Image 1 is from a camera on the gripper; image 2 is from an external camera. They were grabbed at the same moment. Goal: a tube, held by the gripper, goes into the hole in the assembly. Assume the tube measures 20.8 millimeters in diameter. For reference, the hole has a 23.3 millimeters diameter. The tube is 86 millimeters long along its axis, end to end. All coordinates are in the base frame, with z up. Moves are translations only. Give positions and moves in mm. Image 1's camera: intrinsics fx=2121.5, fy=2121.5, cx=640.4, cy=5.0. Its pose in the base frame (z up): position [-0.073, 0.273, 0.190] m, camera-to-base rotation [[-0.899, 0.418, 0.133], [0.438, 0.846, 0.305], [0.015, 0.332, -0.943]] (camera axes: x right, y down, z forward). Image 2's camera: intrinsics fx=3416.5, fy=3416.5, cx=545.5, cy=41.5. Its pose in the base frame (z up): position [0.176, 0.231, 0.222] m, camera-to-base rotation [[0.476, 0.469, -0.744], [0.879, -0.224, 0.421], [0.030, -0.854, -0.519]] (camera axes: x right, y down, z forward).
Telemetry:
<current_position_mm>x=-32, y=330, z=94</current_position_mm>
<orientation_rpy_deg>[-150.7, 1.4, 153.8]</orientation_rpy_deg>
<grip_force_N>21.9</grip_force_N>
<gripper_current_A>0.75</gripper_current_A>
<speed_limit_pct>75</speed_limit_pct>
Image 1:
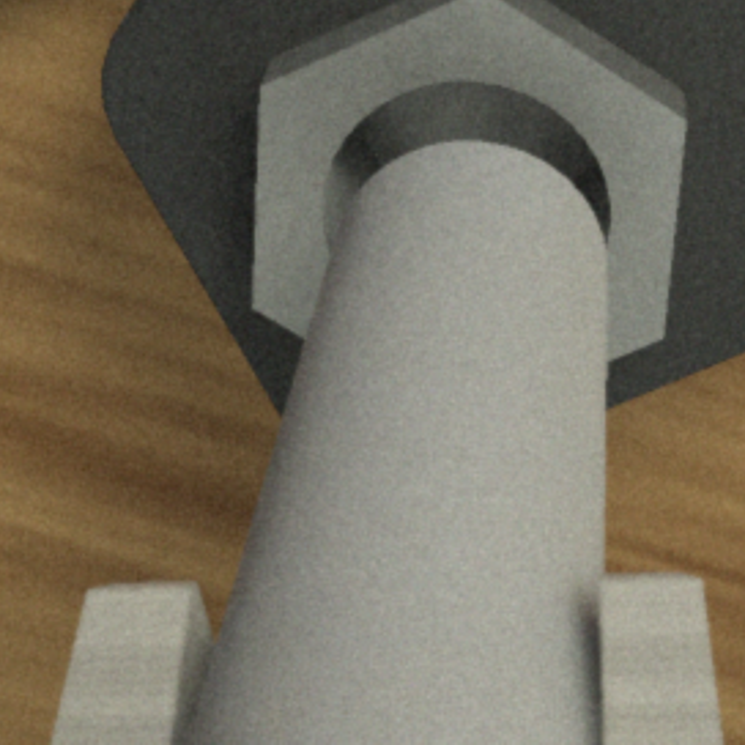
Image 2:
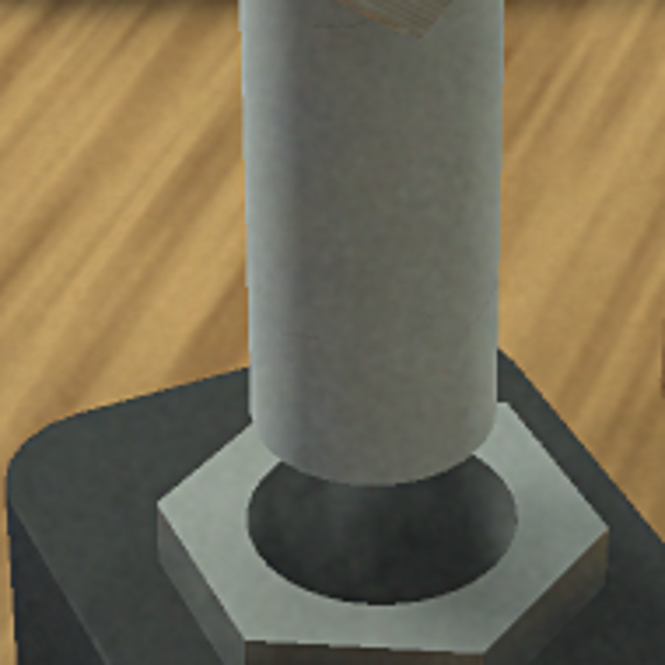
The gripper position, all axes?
x=-32, y=330, z=94
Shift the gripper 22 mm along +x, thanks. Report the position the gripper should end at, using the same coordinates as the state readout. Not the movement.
x=-10, y=330, z=94
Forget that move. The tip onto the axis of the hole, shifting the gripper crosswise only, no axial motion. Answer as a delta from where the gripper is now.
x=1, y=0, z=0
